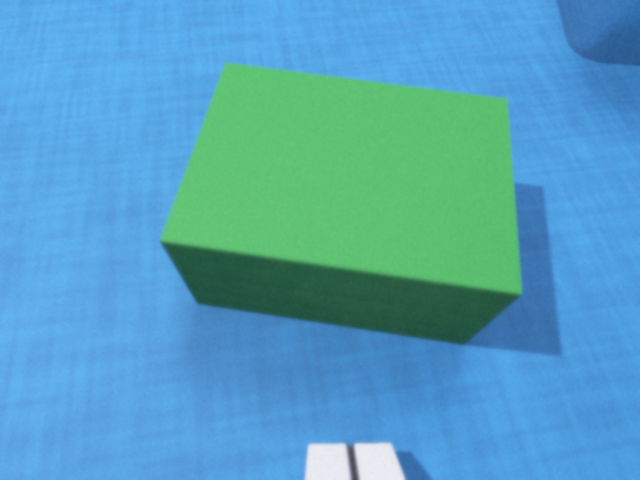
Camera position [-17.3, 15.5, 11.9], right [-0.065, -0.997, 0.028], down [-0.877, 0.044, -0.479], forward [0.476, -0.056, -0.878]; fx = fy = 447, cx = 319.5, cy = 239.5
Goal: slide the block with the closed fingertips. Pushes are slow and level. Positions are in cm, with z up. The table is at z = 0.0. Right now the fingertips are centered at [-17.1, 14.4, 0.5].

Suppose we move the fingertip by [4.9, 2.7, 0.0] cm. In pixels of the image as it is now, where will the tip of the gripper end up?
[234, 279]

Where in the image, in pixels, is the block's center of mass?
[346, 205]

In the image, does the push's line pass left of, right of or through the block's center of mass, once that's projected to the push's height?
Left of it

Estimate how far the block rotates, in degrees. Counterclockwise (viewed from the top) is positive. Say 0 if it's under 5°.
-19

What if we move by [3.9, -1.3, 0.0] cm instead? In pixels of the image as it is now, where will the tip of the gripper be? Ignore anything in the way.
[383, 307]

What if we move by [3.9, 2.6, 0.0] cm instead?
[239, 314]
